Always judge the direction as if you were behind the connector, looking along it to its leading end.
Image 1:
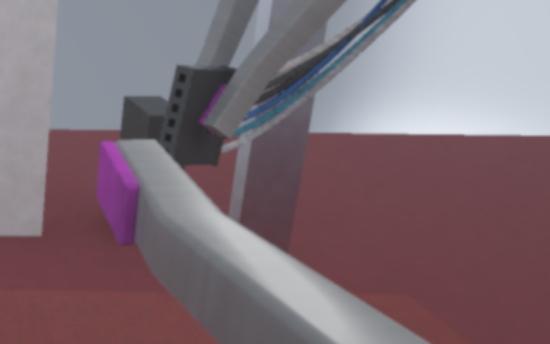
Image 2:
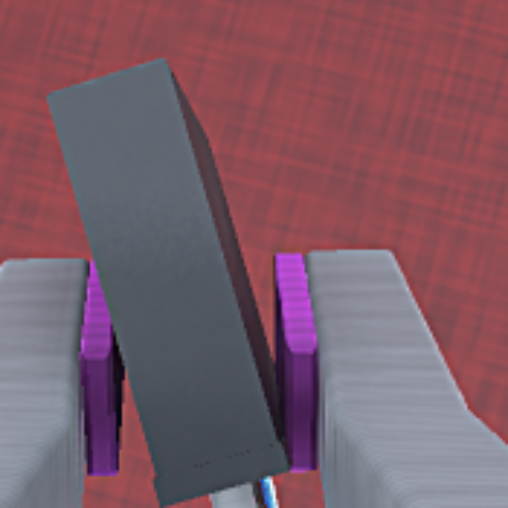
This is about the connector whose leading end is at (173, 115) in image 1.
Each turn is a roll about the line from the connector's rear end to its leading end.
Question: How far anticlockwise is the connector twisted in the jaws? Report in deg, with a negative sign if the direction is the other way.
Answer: 5
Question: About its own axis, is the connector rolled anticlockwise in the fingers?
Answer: yes
